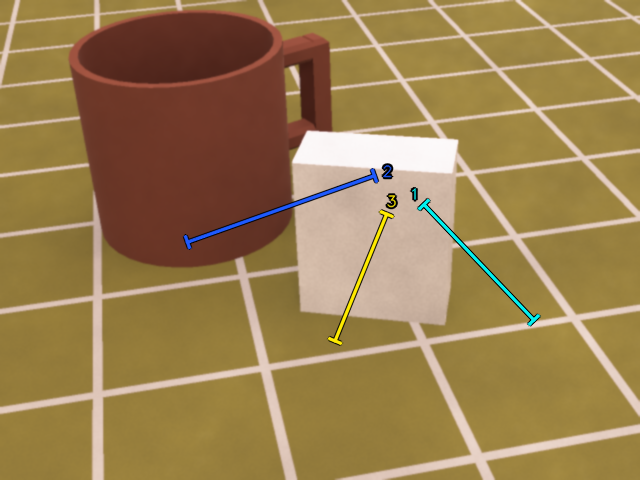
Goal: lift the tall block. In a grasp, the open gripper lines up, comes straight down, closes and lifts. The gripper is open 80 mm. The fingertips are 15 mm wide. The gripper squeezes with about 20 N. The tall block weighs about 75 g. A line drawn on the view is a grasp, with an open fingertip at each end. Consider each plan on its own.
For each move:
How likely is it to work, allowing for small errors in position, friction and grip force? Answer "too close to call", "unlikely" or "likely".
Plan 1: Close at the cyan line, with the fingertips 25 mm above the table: unlikely
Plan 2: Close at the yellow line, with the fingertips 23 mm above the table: likely
